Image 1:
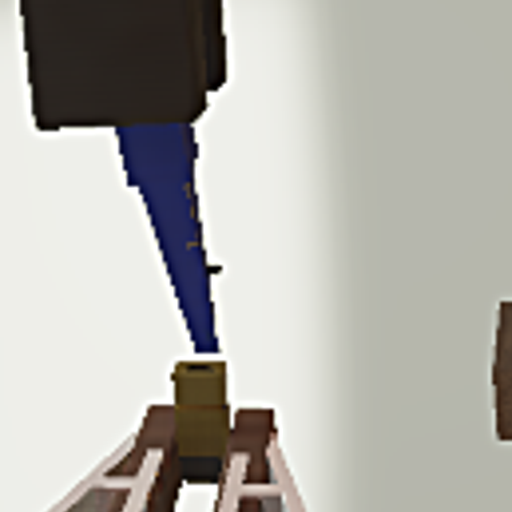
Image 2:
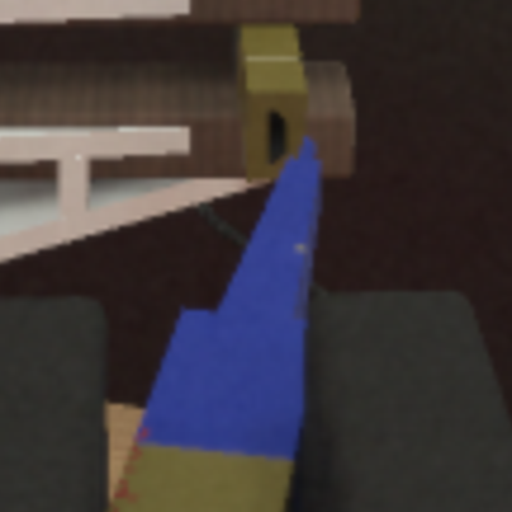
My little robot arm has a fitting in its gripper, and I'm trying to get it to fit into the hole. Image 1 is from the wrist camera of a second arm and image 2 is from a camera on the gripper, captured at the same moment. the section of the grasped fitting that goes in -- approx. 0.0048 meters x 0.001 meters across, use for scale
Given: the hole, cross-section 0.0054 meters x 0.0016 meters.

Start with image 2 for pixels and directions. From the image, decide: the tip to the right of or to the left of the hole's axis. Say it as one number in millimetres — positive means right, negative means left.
2.6

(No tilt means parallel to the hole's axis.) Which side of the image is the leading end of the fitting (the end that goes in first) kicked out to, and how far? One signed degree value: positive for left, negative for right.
-10.4°

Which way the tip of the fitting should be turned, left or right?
It should be turned to the left.

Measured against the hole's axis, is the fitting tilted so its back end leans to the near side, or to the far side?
near side

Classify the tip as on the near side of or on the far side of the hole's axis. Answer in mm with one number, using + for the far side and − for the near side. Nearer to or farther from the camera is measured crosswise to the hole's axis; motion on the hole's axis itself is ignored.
1.8

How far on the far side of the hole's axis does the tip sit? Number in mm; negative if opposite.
1.8

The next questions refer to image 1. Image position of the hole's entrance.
[199, 368]

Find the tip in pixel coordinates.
[208, 351]

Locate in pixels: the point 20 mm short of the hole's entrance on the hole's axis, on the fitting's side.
[191, 262]

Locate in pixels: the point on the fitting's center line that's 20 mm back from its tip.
[185, 258]

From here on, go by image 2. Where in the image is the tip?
[310, 160]

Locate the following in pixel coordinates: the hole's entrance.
[276, 137]

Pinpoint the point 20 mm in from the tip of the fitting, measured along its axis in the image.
[281, 266]

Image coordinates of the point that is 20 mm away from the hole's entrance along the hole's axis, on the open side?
[295, 266]

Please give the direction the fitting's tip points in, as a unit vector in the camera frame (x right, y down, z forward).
[0.17, -0.21, 0.96]

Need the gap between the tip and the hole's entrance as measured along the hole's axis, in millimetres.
1.8

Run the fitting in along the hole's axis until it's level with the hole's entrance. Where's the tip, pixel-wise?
[308, 150]

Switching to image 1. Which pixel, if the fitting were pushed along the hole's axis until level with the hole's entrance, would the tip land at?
[209, 360]

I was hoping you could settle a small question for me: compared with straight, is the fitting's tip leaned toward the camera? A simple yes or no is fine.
No

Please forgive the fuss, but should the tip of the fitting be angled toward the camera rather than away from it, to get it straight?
Yes
